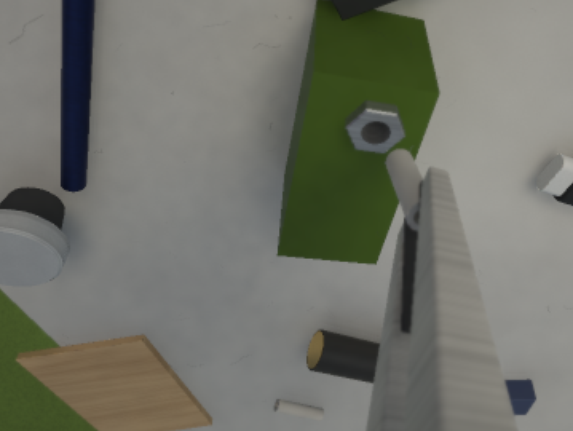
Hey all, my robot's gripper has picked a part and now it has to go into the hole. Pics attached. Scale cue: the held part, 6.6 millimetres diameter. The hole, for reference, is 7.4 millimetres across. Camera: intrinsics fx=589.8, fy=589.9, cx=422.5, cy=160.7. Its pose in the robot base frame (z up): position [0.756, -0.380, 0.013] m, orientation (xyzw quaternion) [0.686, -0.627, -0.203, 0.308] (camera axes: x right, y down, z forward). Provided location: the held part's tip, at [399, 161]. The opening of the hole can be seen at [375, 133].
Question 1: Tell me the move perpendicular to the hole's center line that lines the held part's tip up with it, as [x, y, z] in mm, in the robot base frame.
[1.3, 5.3, 0.0]
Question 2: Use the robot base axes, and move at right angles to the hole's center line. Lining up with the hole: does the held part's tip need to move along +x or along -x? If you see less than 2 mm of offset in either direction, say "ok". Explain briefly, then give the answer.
Move right ≈ -5.0 mm, along [0.16, -0.99, 0.00]
Move to the far side ≈ -2.2 mm, along [-0.99, -0.16, 0.00]
x: -5.0 × 0.16 + -2.2 × -0.99 = 1.4 mm
Answer: ok
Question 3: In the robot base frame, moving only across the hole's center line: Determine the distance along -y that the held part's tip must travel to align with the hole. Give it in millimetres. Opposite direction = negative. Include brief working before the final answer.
Move right ≈ -5.0 mm, along [0.16, -0.99, 0.00]
Move to the far side ≈ -2.2 mm, along [-0.99, -0.16, 0.00]
y: -5.0 × -0.99 + -2.2 × -0.16 = 5.3 mm
Answer: -5.3
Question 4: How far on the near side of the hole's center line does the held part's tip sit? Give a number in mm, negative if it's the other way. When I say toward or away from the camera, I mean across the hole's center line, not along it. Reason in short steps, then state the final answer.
Tip at [399, 161], hole at [375, 133]
Gap along the axis ≈ 8.8 mm
Pushed straight in, it lands at [396, 137]
Its miss has a component of 6.7 px to the far side
Scale that way ≈ 3.07 px/mm
Offset = 6.7 / 3.07 = 2.2 mm
Answer: -2.2
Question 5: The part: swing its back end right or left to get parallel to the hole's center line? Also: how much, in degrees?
Left, 7 degrees
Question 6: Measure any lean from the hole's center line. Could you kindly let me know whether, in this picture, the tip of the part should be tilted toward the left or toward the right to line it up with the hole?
The tip should be tilted toward the right.
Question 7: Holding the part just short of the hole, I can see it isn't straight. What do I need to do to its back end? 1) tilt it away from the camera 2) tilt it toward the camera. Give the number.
1
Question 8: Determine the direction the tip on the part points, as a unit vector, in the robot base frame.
[-0.32, 0.07, -0.95]
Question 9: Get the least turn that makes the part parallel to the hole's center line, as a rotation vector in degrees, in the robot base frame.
[-4, -19, 0]
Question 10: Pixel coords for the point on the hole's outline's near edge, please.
[374, 121]
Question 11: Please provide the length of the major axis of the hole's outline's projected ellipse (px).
30 px
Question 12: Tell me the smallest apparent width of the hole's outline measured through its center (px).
23 px
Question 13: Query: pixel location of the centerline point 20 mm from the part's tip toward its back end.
[415, 200]
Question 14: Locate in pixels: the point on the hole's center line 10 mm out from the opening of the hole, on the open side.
[377, 160]
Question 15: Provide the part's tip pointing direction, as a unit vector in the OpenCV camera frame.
[-0.21, -0.41, 0.89]
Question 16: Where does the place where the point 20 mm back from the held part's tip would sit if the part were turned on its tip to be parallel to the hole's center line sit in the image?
[406, 224]
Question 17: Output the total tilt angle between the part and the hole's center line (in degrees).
19 degrees
